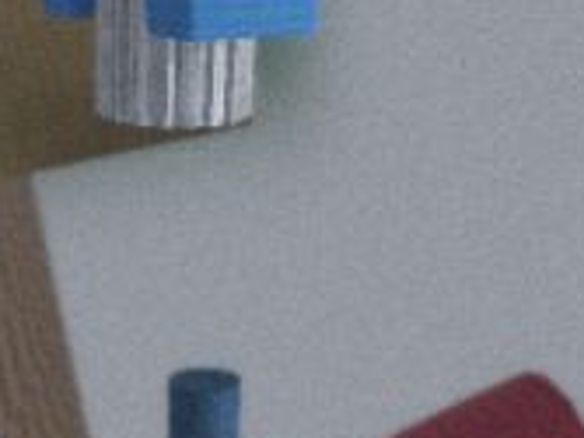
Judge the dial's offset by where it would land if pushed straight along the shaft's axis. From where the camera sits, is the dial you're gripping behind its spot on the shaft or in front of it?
Behind
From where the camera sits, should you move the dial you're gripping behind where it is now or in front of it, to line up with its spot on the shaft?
In front
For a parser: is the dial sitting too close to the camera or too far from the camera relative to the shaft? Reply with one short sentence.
It is too far from the camera.
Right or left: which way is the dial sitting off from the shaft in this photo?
left
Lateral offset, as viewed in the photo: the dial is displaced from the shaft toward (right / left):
Left
